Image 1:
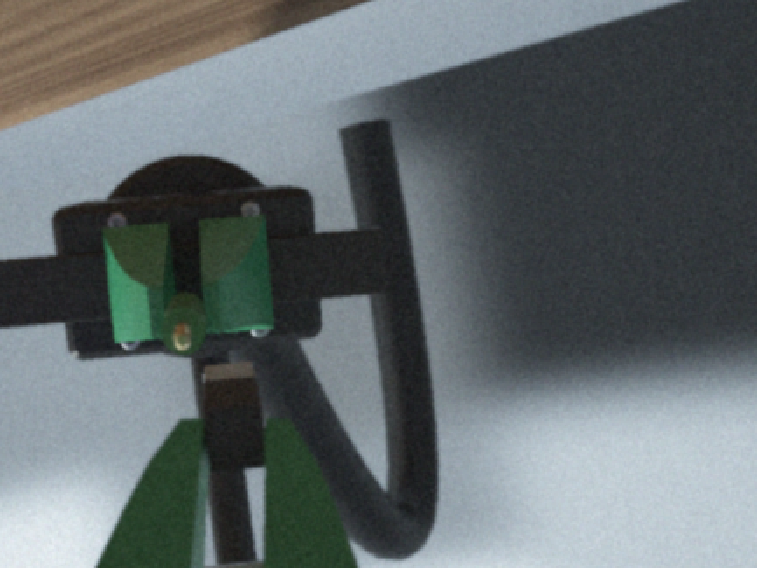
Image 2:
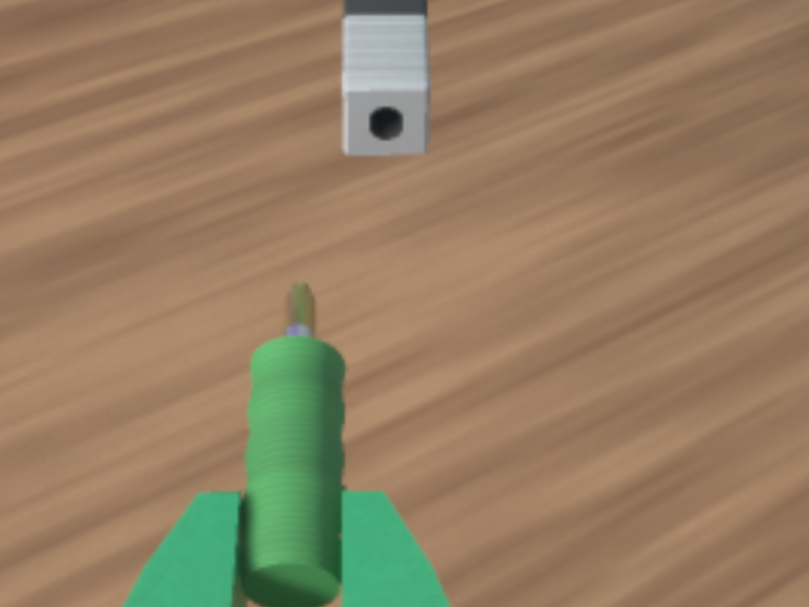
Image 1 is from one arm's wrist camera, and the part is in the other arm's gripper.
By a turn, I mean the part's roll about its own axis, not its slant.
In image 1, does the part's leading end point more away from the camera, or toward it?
toward
